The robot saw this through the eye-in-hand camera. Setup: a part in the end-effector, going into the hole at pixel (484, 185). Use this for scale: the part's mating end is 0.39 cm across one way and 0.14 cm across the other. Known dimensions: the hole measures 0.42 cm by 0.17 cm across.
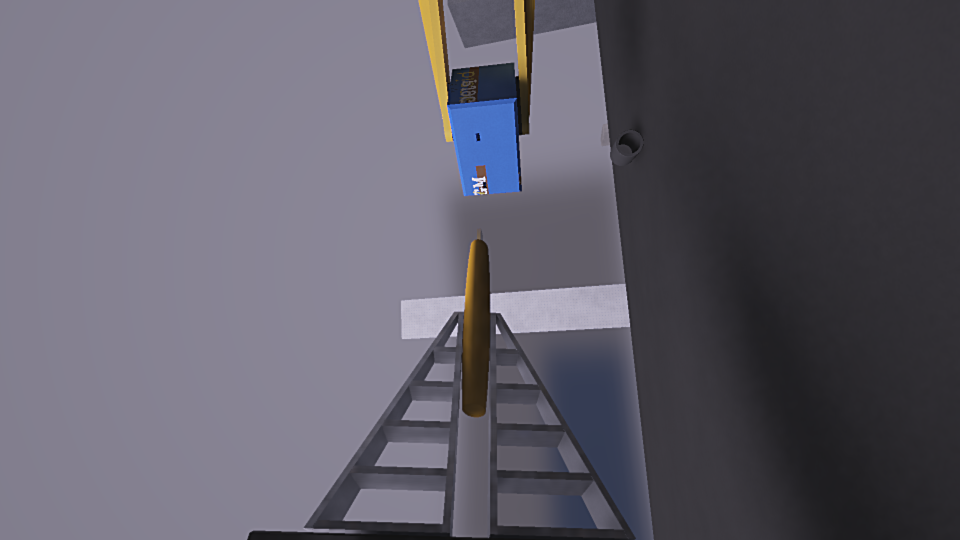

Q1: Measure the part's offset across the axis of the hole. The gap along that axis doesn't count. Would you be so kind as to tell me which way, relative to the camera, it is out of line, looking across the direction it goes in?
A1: Toward the camera
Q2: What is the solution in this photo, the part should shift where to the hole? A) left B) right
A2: B
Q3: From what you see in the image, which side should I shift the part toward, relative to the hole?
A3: The right
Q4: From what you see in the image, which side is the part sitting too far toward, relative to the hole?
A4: The left
